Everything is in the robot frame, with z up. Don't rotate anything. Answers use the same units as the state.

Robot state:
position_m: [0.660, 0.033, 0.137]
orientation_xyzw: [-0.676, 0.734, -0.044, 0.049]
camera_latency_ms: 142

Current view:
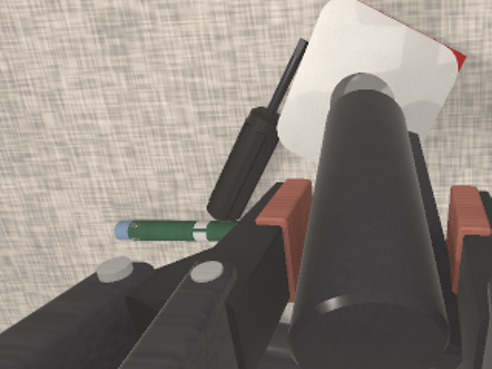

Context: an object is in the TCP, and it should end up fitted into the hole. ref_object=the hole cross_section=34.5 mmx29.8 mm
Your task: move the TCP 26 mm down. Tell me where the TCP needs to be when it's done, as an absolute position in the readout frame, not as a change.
[0.660, 0.033, 0.111]
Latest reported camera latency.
142 ms
